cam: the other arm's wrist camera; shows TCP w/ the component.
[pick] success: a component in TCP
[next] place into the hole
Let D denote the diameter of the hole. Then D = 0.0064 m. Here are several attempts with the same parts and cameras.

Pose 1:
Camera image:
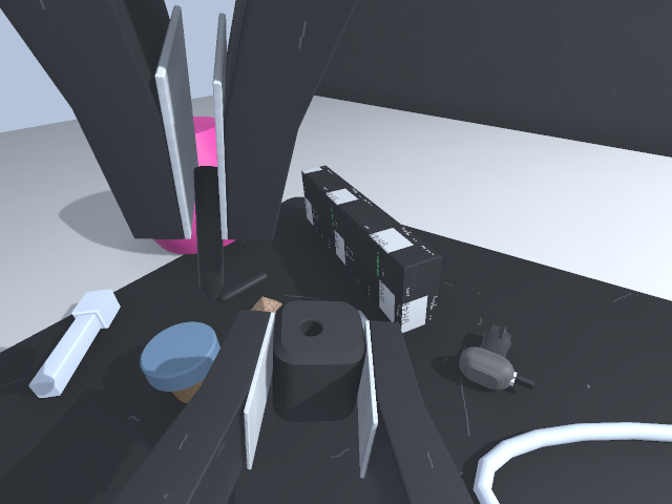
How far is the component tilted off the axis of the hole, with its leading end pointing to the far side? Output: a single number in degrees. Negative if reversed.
0
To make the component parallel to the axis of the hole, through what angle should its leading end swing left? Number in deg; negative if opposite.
-4
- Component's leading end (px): (211, 295)

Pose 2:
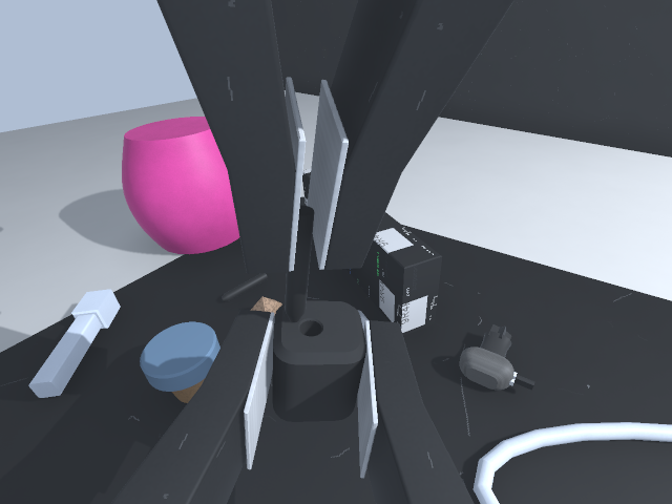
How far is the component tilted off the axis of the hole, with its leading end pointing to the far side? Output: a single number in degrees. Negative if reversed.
-3
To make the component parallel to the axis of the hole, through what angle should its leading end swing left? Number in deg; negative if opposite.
-1
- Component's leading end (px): (294, 318)

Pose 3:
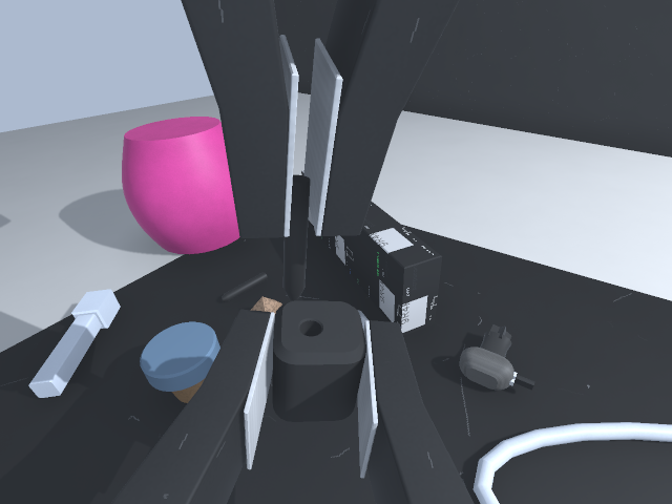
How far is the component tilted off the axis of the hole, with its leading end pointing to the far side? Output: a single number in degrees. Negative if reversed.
-4
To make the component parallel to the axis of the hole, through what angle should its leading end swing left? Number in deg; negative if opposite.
1
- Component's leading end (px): (293, 297)

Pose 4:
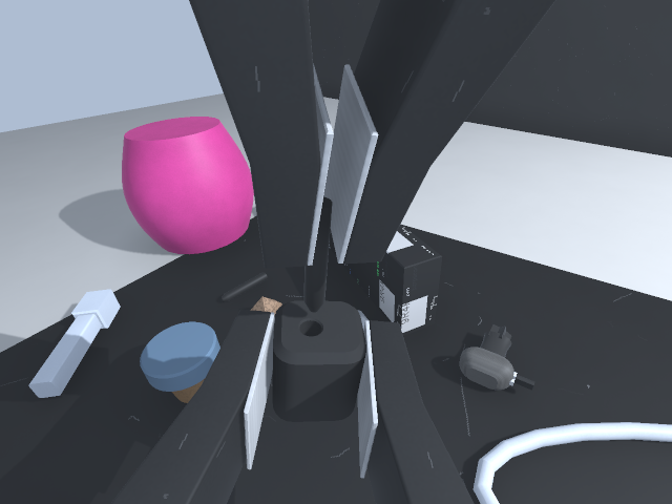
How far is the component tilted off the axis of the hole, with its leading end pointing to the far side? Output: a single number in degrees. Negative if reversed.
2
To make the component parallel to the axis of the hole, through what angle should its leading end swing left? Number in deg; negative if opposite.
1
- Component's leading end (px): (313, 308)
